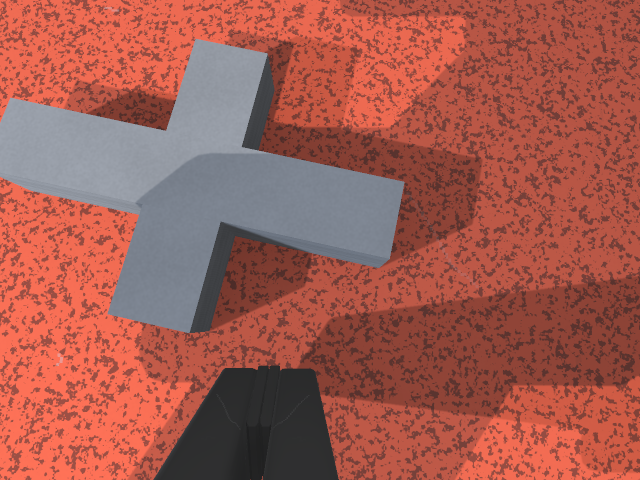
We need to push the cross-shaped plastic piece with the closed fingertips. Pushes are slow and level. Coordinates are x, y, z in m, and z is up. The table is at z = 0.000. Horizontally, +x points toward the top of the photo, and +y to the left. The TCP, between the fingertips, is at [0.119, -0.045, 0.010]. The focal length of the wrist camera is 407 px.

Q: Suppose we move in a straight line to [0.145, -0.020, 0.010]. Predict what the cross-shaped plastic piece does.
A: It slides, and turns clockwise by about 25° (seen from above).

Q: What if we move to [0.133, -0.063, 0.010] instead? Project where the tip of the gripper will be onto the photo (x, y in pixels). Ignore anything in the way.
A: [356, 323]

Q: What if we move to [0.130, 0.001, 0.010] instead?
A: [63, 341]
